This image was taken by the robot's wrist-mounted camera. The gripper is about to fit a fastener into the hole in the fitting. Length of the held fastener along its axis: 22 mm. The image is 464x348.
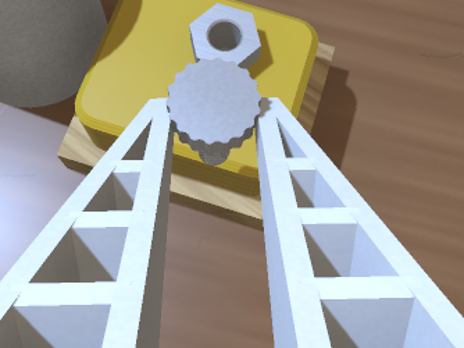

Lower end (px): x=213, y=151
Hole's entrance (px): x=225, y=35
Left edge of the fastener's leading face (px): x=198, y=150
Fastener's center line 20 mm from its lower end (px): x=213, y=106
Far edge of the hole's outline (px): x=225, y=20
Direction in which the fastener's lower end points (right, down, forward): [-0.04, 0.38, 0.92]
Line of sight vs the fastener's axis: 20 deg
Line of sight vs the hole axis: 29 deg
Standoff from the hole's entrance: 5 mm
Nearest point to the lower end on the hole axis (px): x=225, y=21
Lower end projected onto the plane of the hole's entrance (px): x=214, y=159
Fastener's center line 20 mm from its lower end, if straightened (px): x=213, y=111
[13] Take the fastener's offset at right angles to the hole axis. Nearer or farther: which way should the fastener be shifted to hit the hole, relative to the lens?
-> Farther
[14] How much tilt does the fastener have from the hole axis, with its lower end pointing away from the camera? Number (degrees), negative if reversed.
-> -2
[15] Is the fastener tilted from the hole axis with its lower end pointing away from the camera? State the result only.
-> No
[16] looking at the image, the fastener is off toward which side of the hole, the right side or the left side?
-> the left side
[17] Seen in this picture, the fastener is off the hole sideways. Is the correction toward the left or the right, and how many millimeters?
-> Toward the right, 2 mm
